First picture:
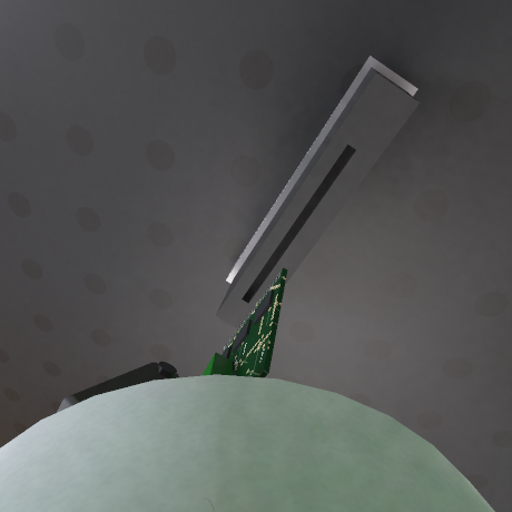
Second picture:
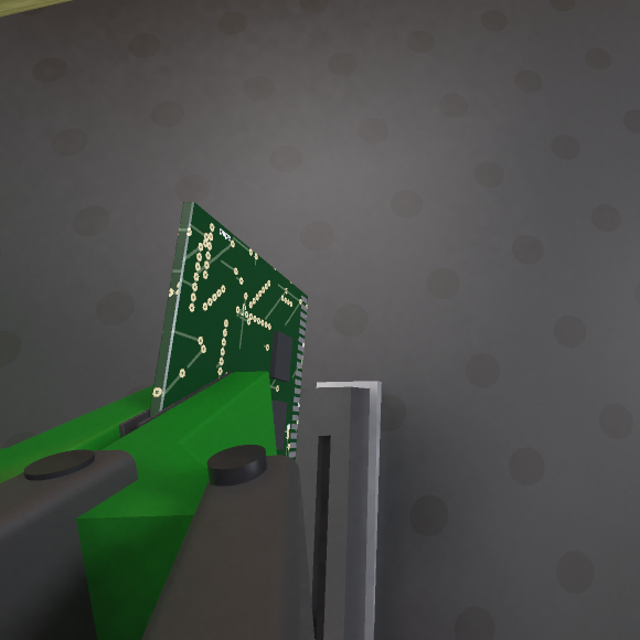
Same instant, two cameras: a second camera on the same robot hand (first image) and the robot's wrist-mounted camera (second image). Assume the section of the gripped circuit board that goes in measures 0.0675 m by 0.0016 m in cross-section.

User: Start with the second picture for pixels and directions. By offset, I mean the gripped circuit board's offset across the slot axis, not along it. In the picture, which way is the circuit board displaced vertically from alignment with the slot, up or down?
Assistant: Up
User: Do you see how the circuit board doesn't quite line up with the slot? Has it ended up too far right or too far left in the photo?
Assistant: It's ended up too far left.
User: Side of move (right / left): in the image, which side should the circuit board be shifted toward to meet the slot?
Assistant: Right
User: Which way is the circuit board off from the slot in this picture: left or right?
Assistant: left
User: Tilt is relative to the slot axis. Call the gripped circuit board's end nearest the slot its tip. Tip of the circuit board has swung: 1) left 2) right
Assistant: 2
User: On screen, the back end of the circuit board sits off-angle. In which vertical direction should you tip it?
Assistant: Down
